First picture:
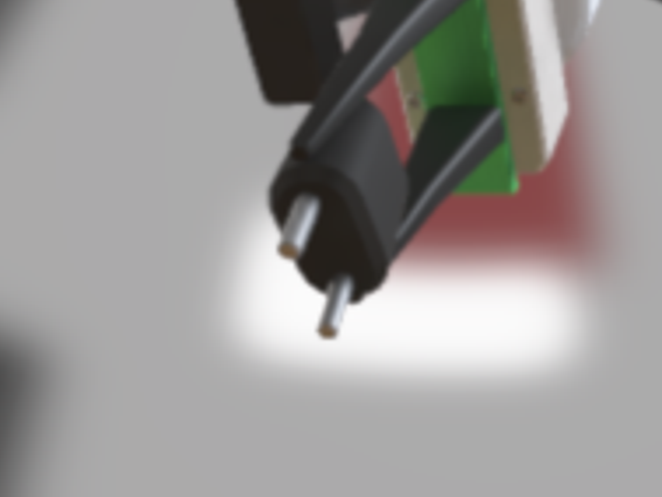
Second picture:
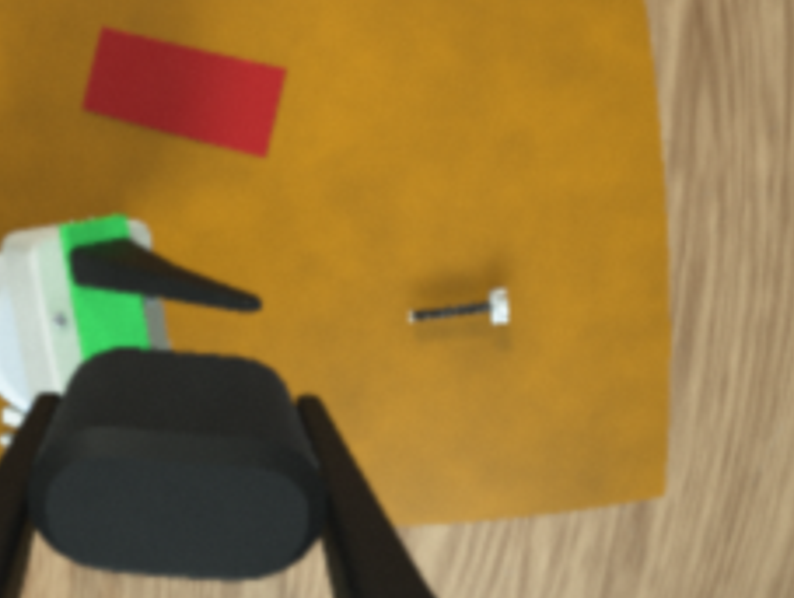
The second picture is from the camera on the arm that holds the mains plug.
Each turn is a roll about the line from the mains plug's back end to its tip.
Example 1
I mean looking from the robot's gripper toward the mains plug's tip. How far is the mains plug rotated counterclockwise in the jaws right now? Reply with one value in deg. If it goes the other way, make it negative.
-4.8
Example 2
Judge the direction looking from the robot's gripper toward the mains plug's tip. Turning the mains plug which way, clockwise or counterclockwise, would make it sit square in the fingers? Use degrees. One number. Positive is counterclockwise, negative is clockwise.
4.8
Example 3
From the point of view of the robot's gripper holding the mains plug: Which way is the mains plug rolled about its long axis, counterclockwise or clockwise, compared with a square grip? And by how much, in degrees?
clockwise, 4.8°
